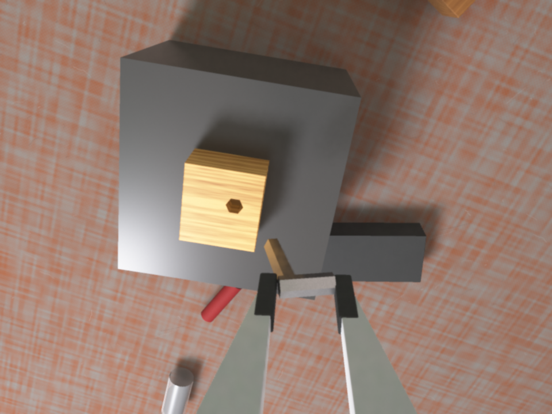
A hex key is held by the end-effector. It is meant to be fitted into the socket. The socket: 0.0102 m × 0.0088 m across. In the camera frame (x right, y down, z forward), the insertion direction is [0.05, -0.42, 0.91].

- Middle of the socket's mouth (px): (234, 206)
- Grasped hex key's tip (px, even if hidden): (272, 245)
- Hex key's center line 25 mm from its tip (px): (279, 262)
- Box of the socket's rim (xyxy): [225, 198, 242, 213]
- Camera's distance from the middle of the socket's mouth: 26.4 cm
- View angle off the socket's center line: 26 degrees
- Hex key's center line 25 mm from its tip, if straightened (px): (269, 271)
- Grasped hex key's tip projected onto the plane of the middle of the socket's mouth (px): (275, 225)
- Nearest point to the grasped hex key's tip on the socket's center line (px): (228, 225)
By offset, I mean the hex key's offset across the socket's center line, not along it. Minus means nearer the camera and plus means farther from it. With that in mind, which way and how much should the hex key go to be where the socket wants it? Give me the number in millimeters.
-6 mm
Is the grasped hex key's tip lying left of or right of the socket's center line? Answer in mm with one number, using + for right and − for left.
25
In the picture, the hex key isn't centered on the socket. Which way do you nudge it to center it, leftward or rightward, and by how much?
Leftward, 25 mm
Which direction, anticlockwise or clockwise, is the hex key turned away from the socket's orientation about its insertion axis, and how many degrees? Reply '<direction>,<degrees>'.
anticlockwise,9
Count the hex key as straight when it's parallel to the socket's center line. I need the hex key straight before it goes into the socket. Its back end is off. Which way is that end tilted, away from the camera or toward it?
Toward the camera.
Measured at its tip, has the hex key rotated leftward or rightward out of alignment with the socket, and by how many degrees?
Leftward, 9°
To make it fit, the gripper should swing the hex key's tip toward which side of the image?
Right
